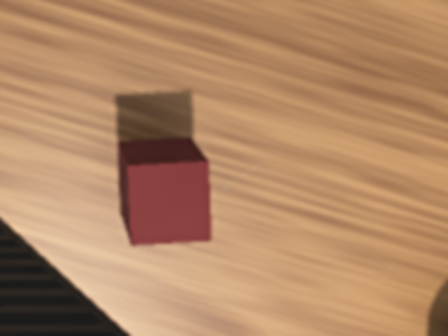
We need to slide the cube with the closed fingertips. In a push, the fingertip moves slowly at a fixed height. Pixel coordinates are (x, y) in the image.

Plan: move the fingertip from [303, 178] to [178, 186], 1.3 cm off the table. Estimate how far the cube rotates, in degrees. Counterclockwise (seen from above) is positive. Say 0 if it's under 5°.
0
